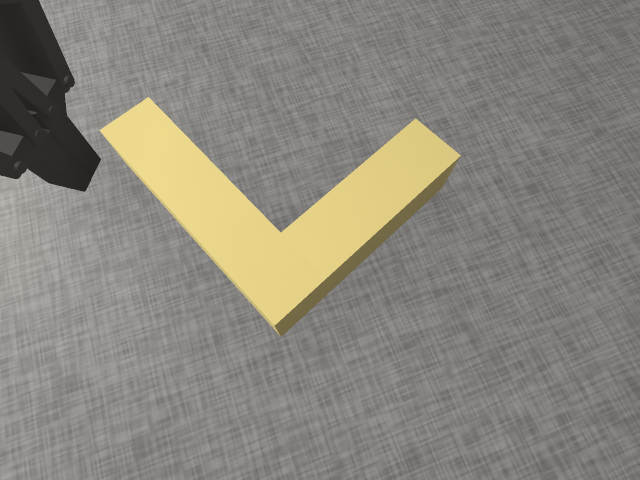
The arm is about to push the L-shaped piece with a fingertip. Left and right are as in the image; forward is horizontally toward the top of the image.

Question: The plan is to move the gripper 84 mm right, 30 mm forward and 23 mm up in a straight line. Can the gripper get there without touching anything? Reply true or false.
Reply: false
